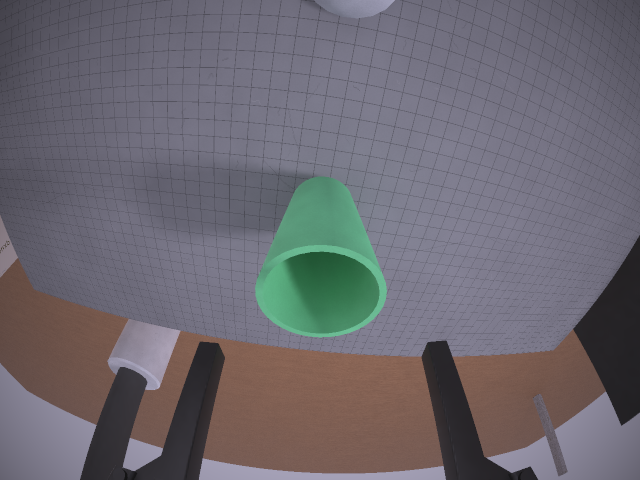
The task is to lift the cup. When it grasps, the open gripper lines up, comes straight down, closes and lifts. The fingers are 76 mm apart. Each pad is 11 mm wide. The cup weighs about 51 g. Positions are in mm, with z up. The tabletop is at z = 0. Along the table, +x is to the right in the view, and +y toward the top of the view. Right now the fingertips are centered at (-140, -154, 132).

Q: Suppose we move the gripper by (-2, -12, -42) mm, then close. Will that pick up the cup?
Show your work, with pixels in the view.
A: Open fingertips: (243, 295) and (396, 294)
Their height above the table: 90 mm
Way in: clear.
The fingers overlap it by 3 mm from their tips.
Width at the pads: 62 mm
Once gripped, the pads press on it head-on.
Weight: about 51 g
Center of mass: (321, 240), 4 mm horizontally from the middle of where it's gripped
The pads can hold that.
Answer: Yes

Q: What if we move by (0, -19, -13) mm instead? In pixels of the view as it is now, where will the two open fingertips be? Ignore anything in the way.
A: (238, 351) and (407, 350)

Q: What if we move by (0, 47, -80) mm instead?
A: (247, 154) and (400, 152)

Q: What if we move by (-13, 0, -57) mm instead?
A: (224, 256) and (372, 255)

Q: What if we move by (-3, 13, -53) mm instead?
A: (237, 242) and (397, 240)

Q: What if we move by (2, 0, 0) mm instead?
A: (226, 351) and (428, 349)

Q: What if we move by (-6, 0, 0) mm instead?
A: (208, 349) and (409, 351)

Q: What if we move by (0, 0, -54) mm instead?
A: (248, 262) and (399, 260)
